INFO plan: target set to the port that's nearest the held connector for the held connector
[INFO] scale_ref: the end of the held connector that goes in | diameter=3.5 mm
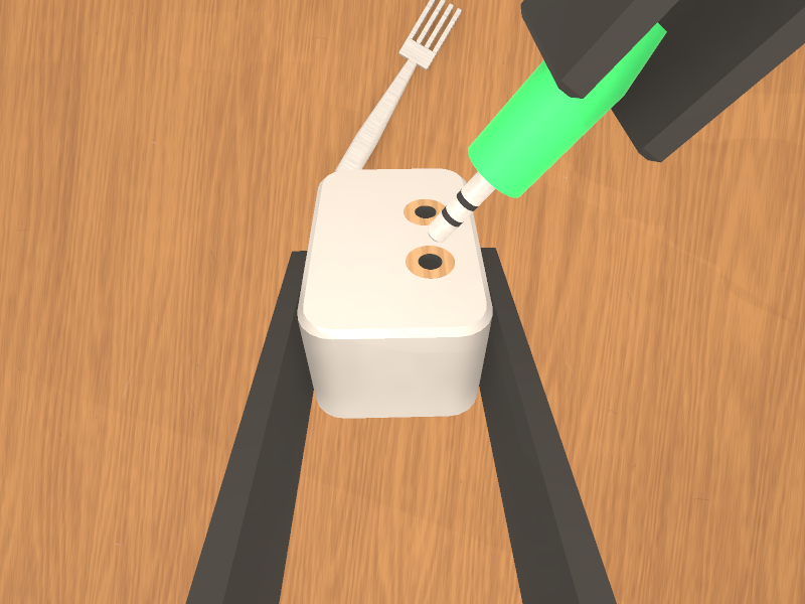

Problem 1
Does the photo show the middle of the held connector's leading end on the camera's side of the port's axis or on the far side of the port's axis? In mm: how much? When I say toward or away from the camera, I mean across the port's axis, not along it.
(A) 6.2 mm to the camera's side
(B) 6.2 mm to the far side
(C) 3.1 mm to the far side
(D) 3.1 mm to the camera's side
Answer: D
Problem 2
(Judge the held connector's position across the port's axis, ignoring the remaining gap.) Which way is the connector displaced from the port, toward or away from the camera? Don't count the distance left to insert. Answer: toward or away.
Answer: toward
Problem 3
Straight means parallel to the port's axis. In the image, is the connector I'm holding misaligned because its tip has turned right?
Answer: No
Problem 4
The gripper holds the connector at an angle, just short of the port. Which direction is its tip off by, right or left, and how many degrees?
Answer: Left, 35 degrees
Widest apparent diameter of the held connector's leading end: 16 px
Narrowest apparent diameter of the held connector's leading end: 8 px
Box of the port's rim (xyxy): [418, 253, 442, 269]
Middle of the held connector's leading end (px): (434, 235)
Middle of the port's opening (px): (430, 261)
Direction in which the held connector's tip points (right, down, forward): [-0.57, 0.56, 0.60]
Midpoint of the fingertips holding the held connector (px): (580, 83)
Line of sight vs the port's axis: 49 degrees
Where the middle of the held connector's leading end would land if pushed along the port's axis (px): (431, 274)
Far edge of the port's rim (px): (430, 253)
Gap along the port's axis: 8.1 mm
